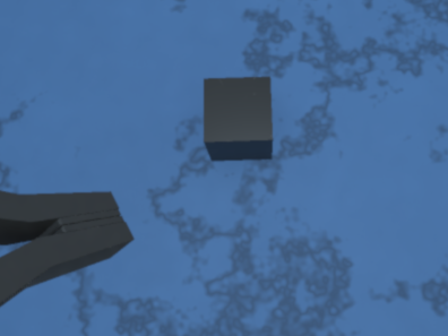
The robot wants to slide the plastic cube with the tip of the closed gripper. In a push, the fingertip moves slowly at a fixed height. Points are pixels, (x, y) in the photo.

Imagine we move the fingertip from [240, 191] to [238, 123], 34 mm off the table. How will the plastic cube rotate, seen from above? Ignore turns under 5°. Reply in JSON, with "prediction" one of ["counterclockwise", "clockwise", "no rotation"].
{"prediction": "no rotation"}

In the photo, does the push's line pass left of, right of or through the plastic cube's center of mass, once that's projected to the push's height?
Through it

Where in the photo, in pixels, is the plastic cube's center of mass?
[239, 120]
